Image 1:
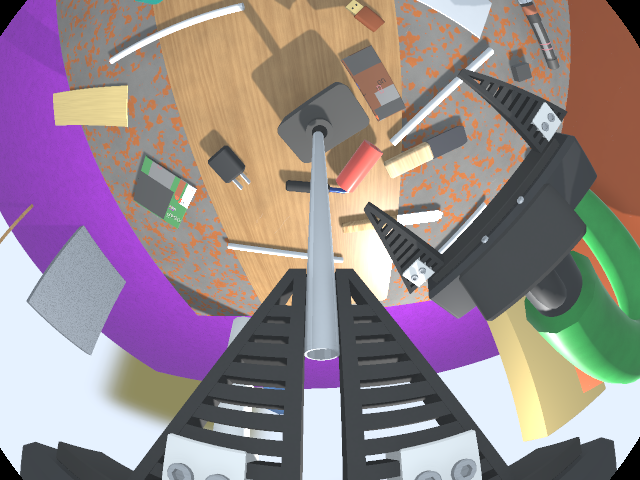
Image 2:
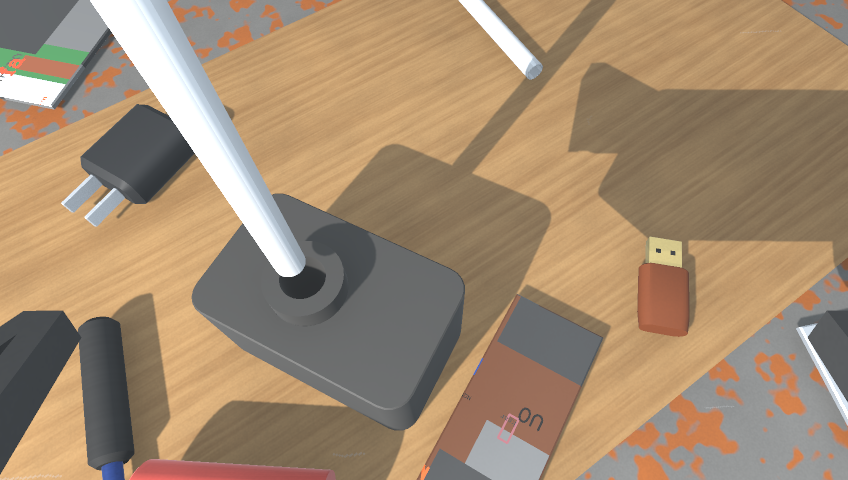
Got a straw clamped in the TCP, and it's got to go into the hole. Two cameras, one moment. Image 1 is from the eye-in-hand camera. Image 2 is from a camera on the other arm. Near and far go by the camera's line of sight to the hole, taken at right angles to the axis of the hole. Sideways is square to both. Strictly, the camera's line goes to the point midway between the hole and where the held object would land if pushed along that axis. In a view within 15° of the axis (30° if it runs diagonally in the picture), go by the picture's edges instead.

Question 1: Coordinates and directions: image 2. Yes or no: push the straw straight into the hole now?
Yes. It's lined up and straight, so push it straight in.
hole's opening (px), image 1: (319, 132)
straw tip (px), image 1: (318, 136)
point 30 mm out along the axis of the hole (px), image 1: (320, 142)
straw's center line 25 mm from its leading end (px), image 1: (318, 145)
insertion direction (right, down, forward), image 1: [0.00, -0.66, 0.75]
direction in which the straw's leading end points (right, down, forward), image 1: [0.00, -0.67, 0.74]
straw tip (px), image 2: (289, 262)
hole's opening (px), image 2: (302, 277)
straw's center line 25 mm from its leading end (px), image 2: (261, 216)
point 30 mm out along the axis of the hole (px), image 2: (272, 225)
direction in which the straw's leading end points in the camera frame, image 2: [0.02, 0.45, 0.89]
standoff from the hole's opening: 8.1 mm
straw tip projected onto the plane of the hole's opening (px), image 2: (297, 274)
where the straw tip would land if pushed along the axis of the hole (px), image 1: (318, 133)
